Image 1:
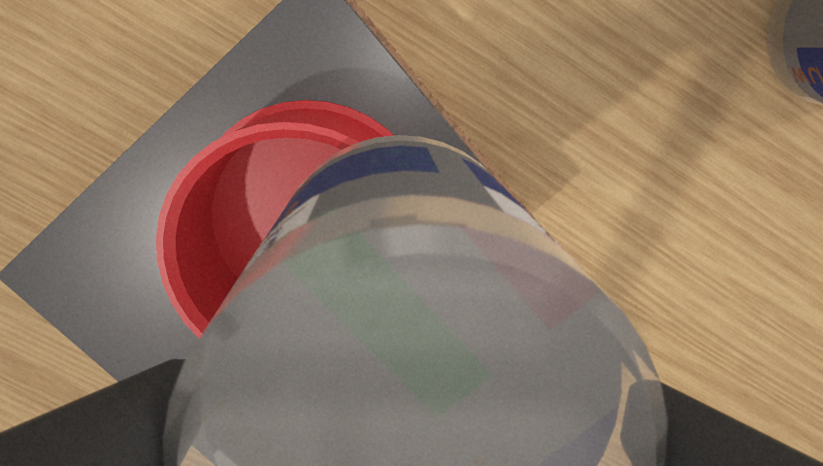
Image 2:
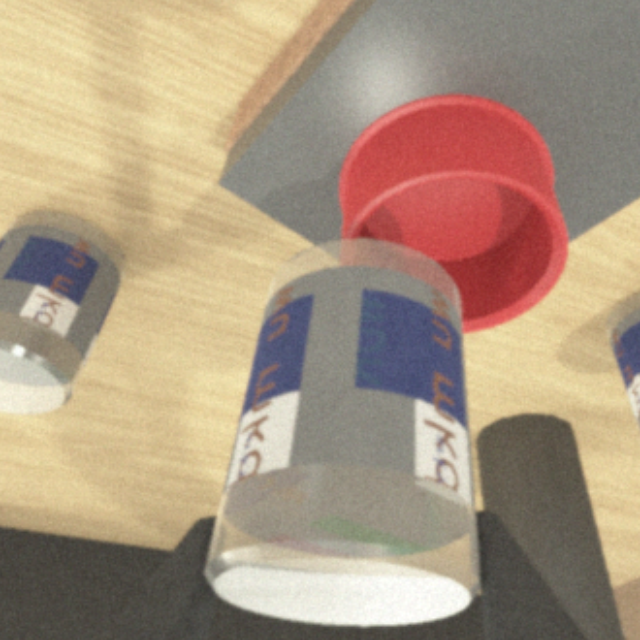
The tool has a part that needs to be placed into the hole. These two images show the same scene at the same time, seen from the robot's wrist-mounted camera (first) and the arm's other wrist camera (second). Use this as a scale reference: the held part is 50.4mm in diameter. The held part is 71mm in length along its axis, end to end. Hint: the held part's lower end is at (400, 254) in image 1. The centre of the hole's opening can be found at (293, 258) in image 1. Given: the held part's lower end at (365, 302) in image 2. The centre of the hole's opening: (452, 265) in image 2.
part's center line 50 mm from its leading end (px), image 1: (412, 374)
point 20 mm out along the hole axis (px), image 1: (275, 293)
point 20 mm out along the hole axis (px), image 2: (459, 322)
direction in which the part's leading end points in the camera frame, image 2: [0.03, -0.75, 0.66]
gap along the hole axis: 7.9 mm
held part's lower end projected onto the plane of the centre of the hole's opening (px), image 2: (365, 281)
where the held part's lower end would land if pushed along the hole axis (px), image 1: (400, 242)
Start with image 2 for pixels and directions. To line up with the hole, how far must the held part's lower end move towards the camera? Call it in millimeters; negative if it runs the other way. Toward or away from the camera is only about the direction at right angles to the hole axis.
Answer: 5.0
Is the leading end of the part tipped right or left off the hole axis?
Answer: right
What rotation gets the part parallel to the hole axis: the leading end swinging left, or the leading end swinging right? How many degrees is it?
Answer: left, 2°
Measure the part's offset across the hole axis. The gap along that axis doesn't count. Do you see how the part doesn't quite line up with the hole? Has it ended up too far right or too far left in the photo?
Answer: It's ended up too far left.
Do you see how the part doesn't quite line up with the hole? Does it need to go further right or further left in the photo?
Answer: It needs to go further right.
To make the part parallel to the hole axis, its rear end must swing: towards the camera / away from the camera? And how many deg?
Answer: towards, 1°
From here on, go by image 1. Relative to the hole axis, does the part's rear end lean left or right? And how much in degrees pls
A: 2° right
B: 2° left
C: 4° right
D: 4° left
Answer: A
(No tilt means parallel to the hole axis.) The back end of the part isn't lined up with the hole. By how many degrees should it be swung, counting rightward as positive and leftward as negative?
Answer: -2°
